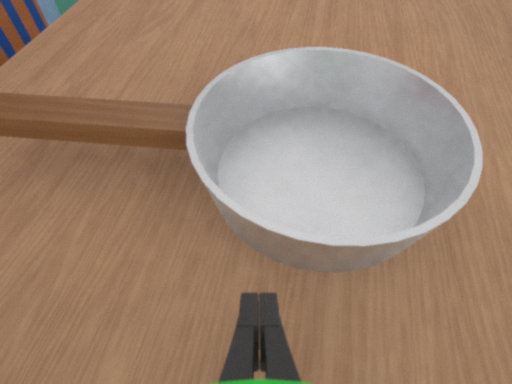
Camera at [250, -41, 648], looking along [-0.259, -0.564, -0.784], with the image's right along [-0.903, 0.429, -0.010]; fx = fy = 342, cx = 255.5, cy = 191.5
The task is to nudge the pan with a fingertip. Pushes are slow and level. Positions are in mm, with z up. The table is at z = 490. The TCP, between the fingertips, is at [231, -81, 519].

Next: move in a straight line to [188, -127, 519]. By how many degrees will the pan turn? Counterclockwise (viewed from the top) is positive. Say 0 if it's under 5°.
0
